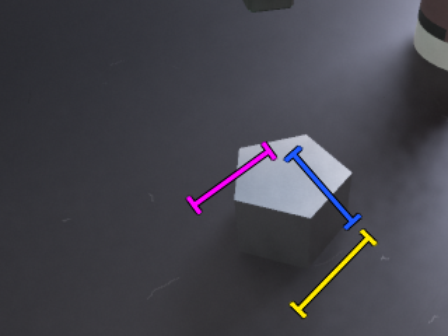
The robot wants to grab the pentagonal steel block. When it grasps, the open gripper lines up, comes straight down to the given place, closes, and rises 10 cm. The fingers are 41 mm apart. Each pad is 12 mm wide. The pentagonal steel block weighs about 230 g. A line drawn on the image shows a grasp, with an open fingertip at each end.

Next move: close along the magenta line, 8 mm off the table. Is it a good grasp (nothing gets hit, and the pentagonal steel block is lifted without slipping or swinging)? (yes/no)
no
